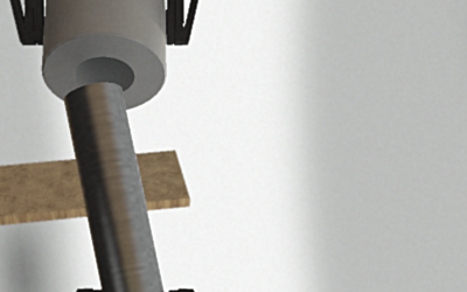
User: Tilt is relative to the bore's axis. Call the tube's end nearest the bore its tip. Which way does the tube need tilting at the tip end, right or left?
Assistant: Right
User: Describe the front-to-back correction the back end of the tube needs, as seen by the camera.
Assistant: Leaning toward the camera
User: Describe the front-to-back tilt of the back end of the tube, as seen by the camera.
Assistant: Leaning away from the camera
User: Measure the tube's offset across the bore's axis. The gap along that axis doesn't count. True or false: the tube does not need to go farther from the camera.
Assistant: False
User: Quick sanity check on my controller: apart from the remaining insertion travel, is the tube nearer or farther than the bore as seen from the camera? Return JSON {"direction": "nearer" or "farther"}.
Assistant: {"direction": "nearer"}
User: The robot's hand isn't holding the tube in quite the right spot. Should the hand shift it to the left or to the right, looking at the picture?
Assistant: It should shift it to the right.
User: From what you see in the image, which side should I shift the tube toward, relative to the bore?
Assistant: The right
